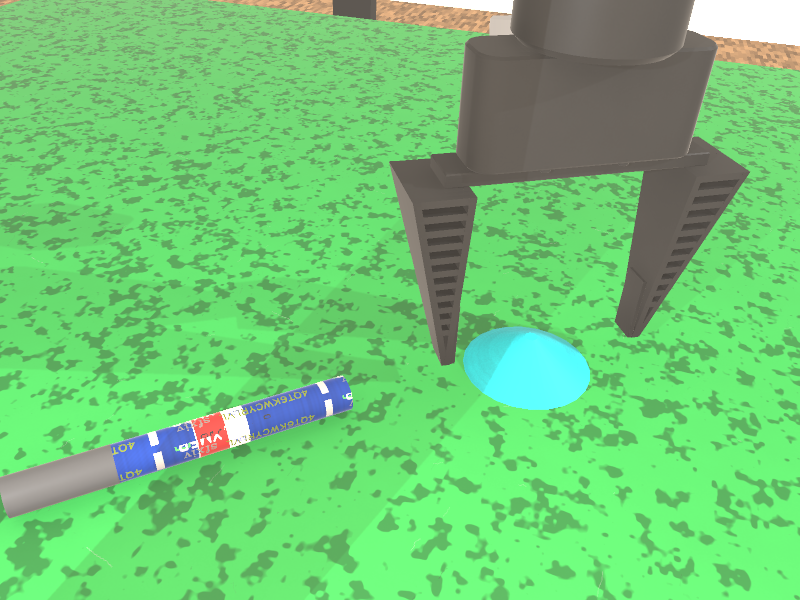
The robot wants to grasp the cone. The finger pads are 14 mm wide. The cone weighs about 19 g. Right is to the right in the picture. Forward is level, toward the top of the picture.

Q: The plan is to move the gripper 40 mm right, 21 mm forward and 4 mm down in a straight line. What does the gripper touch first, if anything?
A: The cone
